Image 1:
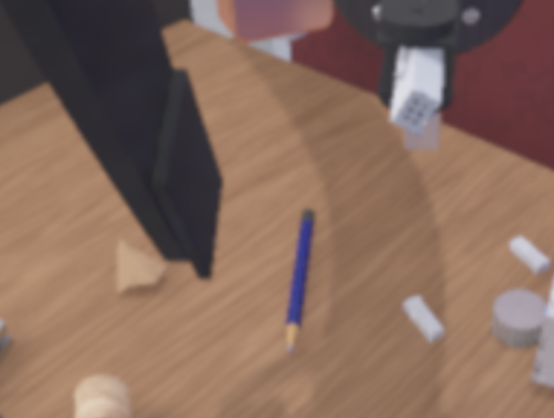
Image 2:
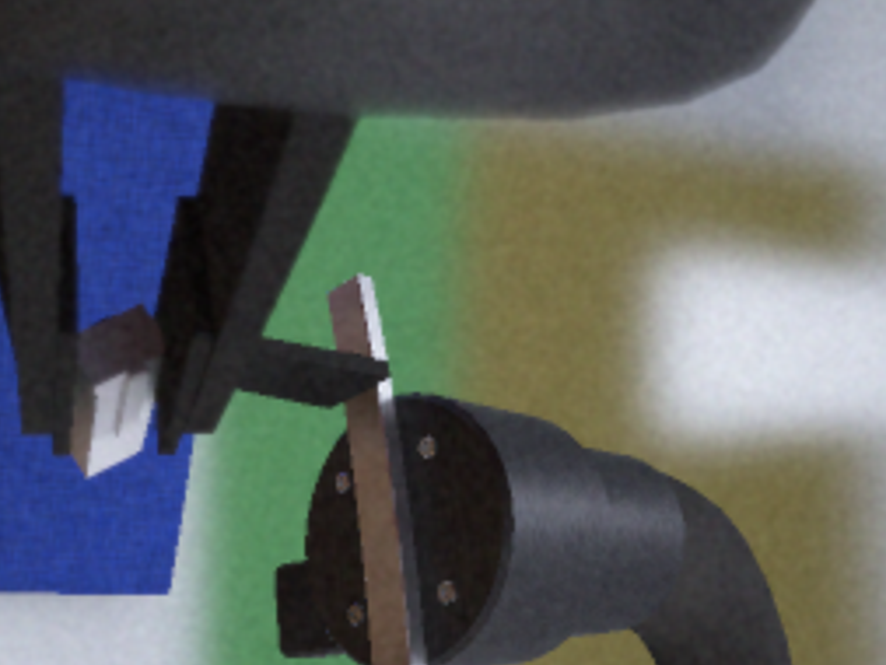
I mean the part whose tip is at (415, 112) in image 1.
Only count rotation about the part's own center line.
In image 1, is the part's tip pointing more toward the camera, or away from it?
Toward
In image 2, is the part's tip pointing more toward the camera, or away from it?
Away
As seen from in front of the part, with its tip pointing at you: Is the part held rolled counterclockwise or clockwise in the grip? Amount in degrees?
Clockwise, 28.6 degrees
